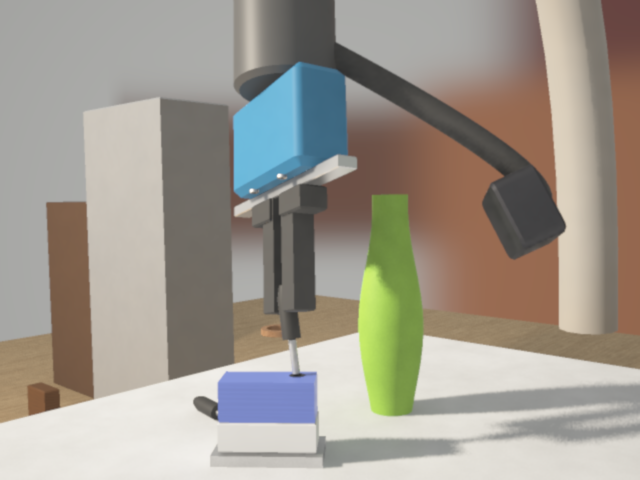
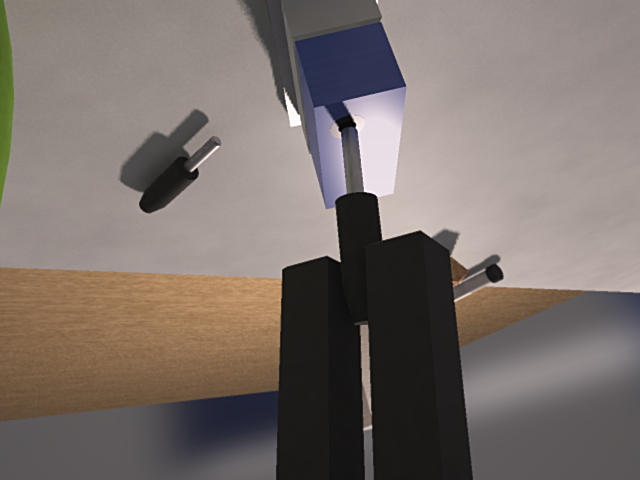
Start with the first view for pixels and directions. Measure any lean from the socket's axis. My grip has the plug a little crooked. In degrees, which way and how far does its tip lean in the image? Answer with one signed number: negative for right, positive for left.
-6°
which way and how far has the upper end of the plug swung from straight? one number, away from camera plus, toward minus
+10°
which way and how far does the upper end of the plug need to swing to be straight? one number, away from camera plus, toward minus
-10°
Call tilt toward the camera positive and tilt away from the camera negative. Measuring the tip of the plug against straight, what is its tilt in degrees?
+10°
